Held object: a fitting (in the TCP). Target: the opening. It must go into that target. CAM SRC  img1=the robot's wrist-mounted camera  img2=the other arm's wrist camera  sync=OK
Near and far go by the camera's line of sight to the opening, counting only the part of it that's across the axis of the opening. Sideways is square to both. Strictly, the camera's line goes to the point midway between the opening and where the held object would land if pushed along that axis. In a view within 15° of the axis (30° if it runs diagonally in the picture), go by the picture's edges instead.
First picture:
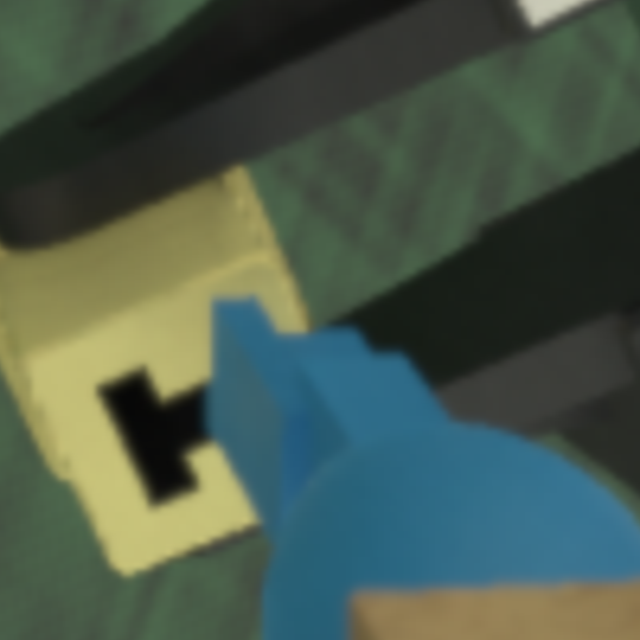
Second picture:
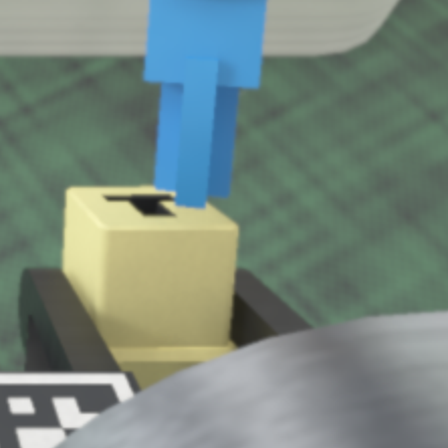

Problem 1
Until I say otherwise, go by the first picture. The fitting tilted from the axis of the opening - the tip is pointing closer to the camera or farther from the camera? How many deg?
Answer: 0 deg
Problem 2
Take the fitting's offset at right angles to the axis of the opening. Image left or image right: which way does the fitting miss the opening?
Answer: Image right
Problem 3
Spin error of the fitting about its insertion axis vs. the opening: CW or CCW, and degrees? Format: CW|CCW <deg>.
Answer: CW 23
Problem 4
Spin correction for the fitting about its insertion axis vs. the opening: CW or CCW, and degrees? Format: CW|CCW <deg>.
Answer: CCW 23
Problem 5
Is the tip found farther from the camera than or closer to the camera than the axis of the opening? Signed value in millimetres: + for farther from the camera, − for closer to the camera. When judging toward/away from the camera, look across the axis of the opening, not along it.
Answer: -2.4
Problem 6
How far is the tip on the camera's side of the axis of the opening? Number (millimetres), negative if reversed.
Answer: 2.4
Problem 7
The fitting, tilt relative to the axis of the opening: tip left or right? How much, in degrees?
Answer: left, 1 deg
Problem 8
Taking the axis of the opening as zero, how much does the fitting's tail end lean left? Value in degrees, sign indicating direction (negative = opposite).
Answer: -1
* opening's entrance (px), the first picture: [194, 418]
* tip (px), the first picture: [280, 357]
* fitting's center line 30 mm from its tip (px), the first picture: [437, 603]
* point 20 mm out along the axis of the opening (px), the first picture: [273, 577]
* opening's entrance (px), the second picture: [147, 205]
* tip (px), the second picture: [190, 197]
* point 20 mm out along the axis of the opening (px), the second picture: [158, 42]
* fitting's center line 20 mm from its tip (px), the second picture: [204, 25]
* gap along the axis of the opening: 2.7 mm
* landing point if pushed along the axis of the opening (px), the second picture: [189, 220]
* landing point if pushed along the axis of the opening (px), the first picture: [269, 339]
